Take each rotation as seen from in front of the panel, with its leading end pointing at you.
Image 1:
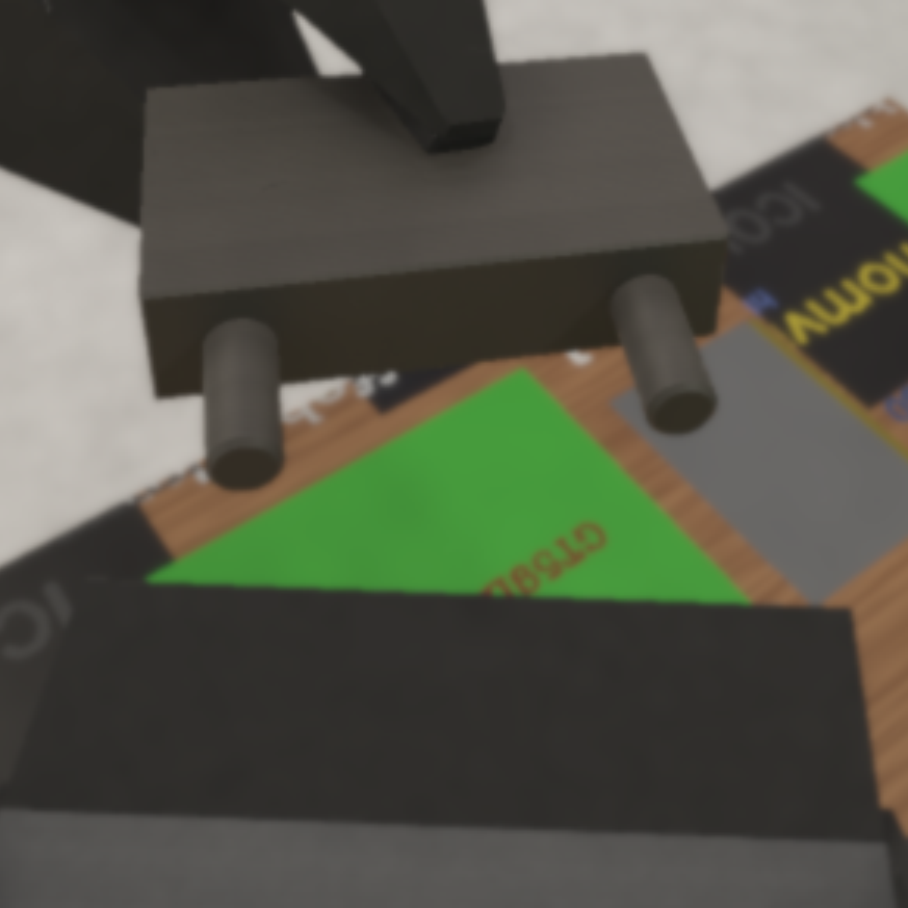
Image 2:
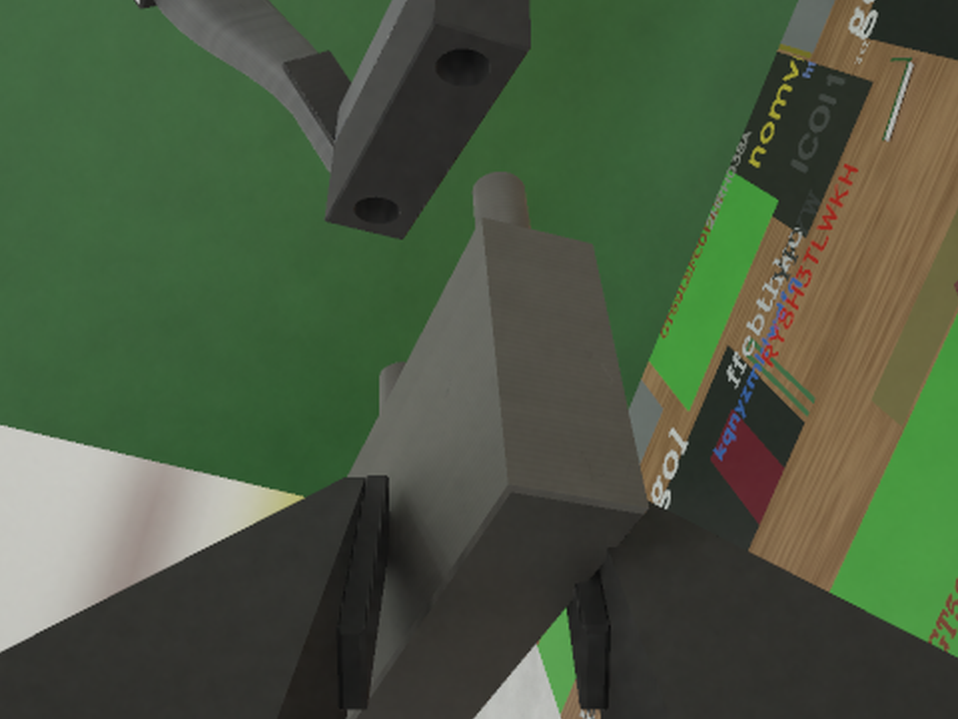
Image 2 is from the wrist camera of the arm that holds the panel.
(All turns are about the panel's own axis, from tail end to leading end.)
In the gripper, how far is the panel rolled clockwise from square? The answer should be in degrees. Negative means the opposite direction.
-21
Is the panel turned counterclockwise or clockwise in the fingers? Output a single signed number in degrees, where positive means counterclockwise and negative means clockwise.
21
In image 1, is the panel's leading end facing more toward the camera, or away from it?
Toward
